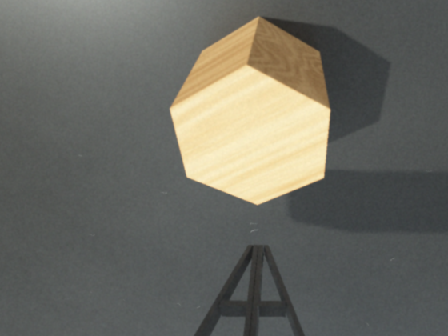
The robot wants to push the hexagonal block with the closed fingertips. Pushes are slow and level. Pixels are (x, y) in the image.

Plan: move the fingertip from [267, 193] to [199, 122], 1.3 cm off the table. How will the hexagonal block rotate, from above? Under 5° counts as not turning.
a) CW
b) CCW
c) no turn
a
